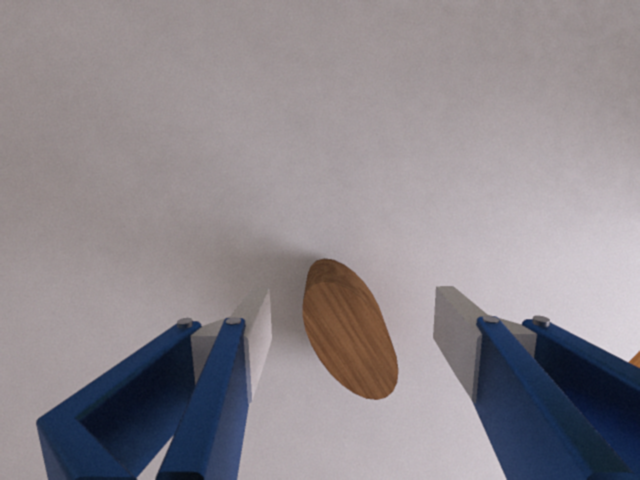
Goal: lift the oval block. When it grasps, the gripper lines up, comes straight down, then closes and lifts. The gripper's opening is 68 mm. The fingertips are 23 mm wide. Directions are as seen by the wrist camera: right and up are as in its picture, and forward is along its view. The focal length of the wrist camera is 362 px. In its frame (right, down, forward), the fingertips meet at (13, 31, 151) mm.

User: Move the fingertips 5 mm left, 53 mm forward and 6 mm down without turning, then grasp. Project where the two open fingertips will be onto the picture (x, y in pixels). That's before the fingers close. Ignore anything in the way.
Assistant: (274, 305) and (395, 305)

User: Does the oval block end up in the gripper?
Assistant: Yes
